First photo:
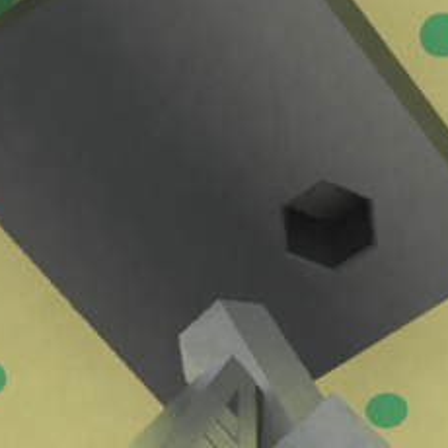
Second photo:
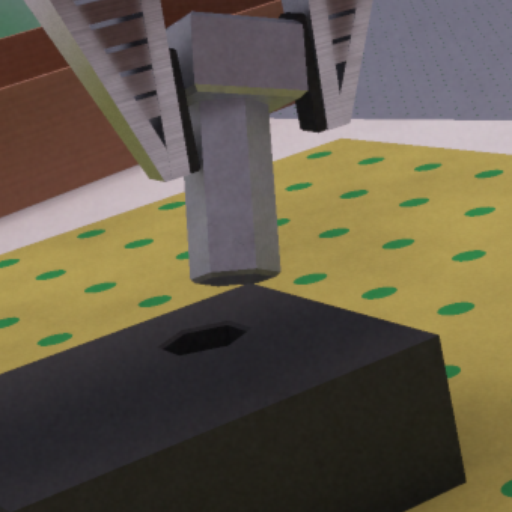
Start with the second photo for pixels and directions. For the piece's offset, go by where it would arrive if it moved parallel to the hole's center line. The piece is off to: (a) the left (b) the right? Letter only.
b
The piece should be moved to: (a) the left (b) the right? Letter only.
a
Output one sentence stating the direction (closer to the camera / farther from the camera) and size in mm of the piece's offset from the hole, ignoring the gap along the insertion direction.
The piece is 17 mm closer to the camera.
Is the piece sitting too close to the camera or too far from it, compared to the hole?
Too close
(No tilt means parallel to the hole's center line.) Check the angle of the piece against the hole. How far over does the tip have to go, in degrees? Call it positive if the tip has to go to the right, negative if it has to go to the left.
+8°
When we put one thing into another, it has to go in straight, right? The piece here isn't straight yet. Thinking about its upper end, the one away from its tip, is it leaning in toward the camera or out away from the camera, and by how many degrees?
Out away from the camera, 24 degrees.
